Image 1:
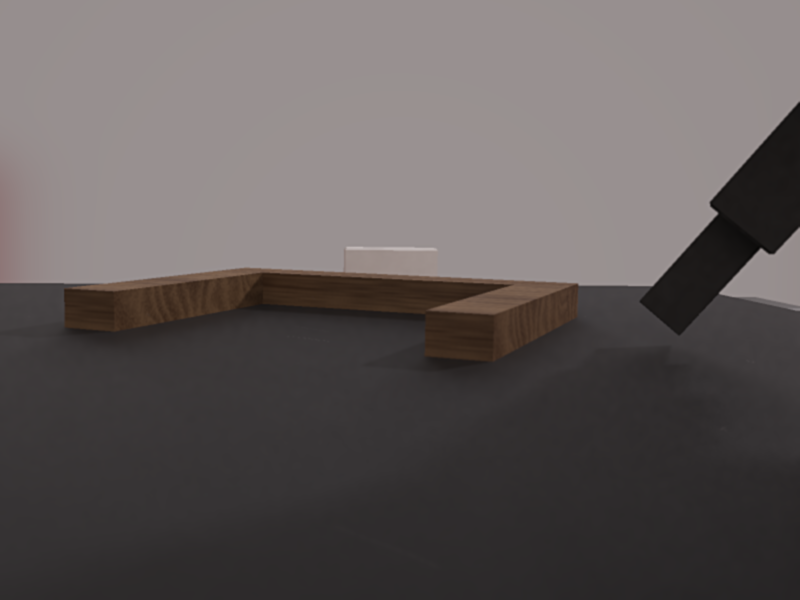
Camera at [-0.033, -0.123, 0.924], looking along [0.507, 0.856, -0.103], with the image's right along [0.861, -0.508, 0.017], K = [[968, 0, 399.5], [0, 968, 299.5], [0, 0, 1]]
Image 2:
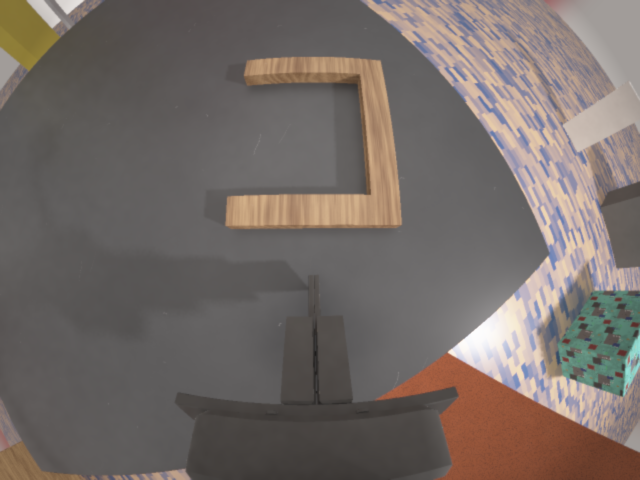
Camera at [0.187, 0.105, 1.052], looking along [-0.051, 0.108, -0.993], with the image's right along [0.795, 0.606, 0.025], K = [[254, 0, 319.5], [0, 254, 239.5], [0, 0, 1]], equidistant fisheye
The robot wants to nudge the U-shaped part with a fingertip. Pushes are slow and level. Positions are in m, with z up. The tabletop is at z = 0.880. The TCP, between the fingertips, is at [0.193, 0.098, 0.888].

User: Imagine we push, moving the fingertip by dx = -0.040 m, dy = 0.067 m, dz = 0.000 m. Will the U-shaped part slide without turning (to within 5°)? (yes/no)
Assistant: yes

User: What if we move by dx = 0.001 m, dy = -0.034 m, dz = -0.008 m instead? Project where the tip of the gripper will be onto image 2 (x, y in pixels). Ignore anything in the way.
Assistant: [284, 323]

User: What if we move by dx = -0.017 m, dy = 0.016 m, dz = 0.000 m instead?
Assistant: [308, 248]

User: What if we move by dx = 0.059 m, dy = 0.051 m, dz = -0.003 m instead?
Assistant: [426, 274]

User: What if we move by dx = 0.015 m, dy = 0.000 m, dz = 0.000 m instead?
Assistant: [332, 298]
